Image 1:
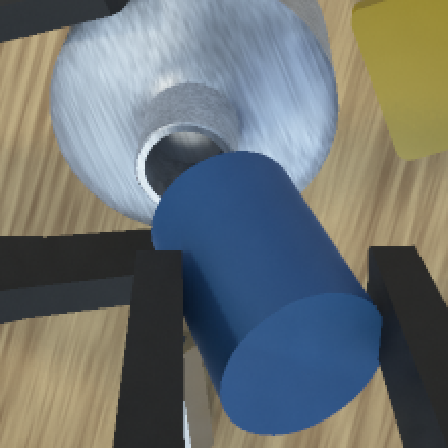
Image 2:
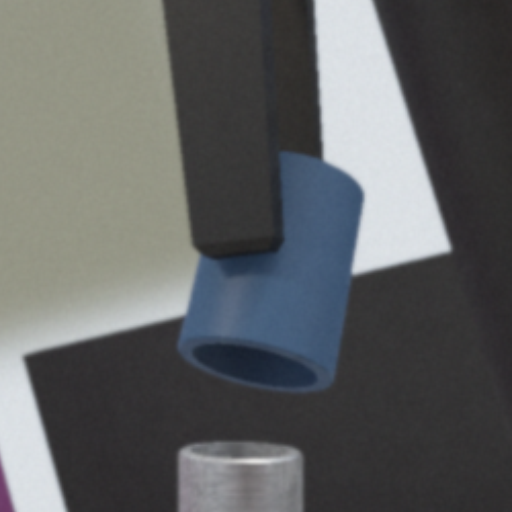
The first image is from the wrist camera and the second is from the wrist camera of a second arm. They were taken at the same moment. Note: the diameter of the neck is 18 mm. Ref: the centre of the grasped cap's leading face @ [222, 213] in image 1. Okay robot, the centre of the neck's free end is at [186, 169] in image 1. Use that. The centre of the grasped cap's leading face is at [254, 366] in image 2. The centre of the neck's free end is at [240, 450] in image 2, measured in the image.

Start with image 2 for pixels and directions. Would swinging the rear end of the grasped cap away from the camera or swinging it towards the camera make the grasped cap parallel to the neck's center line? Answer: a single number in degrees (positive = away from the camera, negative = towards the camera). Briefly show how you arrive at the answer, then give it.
If it were straight, the grasped cap would be seen about 86° from end-on
It's seen about 106° from end-on
Its rear end leans 106 - 86 = 20° away from the camera, so its leading end points towards the camera
Answer: -20

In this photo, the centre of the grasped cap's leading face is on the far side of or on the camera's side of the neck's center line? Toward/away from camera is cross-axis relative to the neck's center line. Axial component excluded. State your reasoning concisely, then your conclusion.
Image 2: leading end at [254, 366], neck at [240, 450]
Image 1: leading end at [222, 213], neck at [186, 169]
Let g be the gap along the axis, d the offset away from image 2's camera, and s the offset to the right in image 2
s ≈ 2.2 mm
In image 2 it looks 12.7 mm out along the axis: 0.99 g + 0.15 d = 12.7
In image 1 it looks 6.6 mm across the axis (right is positive): 0.93 d + 0.37 s = 6.6
Solving: g = 11.9 mm, d = 6.2 mm
Answer: far side
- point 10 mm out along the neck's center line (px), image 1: [182, 203]
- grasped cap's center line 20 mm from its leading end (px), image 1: [271, 303]
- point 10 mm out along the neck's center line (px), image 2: [239, 382]
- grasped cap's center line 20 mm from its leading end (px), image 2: [278, 249]
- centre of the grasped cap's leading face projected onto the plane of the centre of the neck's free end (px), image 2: [254, 444]
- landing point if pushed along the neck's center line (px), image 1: [224, 172]
